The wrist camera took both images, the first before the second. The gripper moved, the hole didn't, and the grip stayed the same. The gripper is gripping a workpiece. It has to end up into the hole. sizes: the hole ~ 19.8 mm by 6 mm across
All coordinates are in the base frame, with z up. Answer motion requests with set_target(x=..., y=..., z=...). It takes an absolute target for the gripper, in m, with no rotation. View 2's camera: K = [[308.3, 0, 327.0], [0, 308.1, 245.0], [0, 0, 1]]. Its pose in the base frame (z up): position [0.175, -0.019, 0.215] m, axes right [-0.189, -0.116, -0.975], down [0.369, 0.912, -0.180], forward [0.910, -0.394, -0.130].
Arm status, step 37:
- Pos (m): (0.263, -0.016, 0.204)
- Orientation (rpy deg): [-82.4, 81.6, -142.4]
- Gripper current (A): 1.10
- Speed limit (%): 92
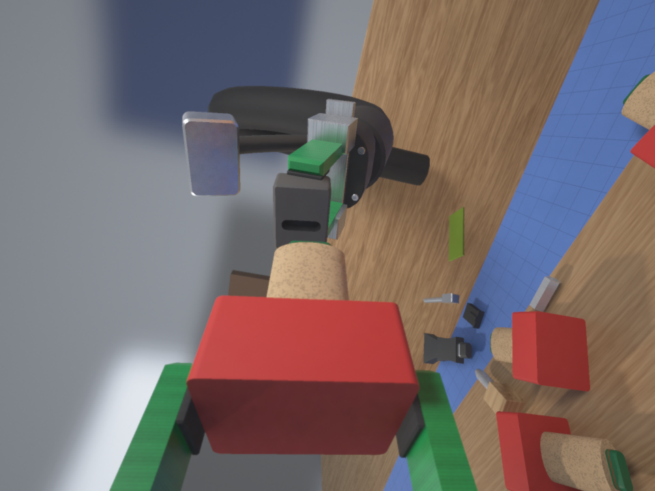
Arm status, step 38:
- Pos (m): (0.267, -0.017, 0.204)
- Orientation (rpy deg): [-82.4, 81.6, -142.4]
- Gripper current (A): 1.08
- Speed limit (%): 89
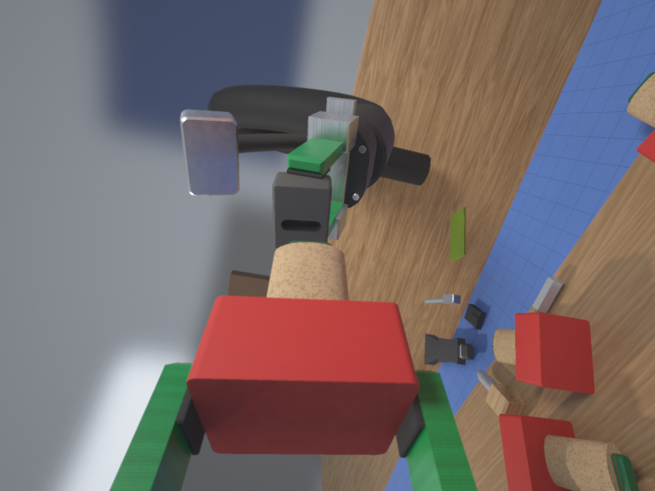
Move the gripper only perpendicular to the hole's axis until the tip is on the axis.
set_target(x=0.268, y=-0.016, z=0.209)
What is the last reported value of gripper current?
1.08 A
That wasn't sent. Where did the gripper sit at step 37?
(0.263, -0.016, 0.204)
